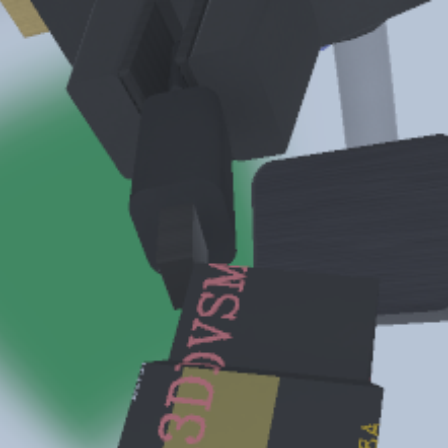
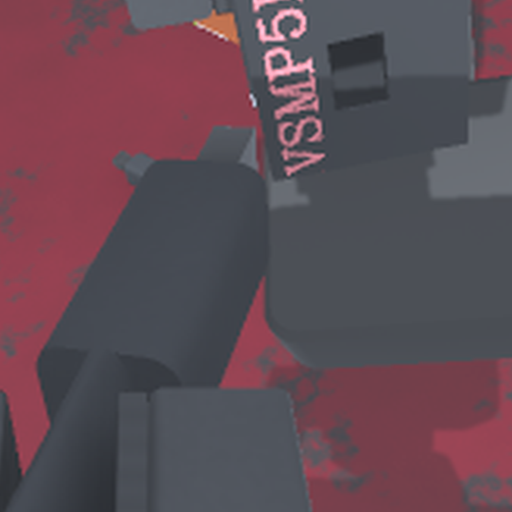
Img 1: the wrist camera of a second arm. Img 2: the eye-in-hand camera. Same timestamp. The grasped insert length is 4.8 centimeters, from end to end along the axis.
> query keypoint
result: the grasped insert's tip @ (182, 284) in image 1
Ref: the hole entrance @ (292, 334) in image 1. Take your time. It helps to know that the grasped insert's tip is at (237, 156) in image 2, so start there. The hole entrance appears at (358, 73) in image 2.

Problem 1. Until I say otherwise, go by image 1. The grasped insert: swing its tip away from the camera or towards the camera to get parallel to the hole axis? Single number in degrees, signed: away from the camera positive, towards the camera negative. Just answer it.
18

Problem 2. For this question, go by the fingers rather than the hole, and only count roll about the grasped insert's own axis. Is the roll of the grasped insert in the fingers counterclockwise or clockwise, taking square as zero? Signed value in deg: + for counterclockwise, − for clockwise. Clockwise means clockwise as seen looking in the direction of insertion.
7

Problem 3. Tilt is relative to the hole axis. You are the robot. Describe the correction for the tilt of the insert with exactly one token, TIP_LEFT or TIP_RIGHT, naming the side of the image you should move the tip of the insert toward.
TIP_LEFT

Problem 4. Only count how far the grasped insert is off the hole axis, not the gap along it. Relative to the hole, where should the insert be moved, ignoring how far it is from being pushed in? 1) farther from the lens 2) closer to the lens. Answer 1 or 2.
1
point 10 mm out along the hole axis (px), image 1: (306, 260)
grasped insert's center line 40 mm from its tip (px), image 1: (188, 110)
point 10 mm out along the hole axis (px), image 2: (372, 159)
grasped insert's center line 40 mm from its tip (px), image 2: (78, 487)
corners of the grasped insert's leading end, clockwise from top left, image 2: (214, 124), (256, 125), (258, 187), (219, 185)
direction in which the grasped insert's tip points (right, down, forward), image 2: [0.31, -0.71, 0.63]
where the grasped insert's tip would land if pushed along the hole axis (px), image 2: (236, 146)
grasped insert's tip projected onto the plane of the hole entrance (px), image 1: (180, 294)
